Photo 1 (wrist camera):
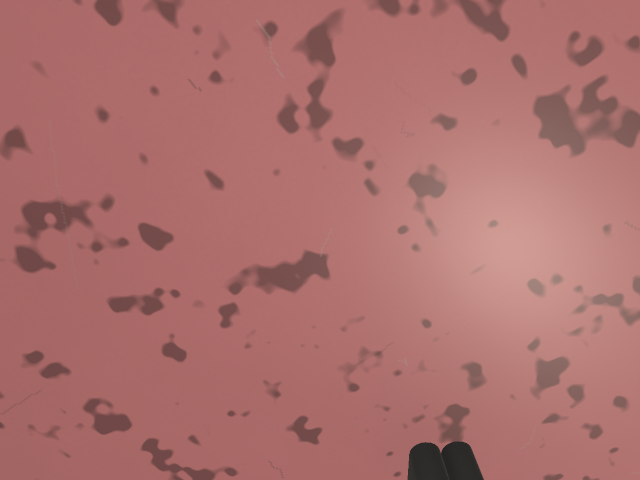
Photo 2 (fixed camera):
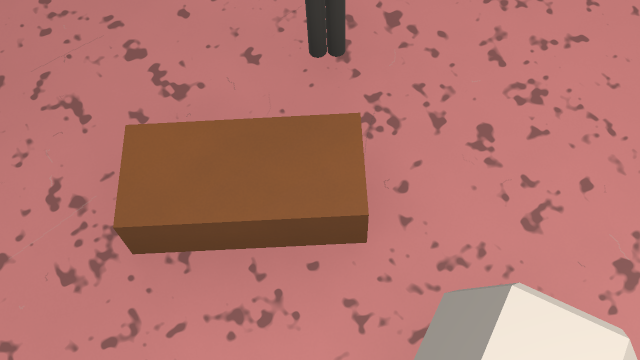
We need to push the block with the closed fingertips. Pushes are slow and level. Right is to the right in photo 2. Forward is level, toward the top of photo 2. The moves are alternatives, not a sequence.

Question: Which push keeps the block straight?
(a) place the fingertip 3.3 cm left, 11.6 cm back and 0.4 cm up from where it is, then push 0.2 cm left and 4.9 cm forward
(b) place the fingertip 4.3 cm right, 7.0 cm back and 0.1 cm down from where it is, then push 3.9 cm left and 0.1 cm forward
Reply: (b)

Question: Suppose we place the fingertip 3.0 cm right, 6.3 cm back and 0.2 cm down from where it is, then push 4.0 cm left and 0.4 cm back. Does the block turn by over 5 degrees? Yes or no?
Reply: No

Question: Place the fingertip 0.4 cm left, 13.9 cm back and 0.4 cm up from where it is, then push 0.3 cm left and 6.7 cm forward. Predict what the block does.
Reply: It slides, and turns counterclockwise by about 25° (seen from above).

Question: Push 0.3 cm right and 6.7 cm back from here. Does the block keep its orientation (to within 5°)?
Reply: No.
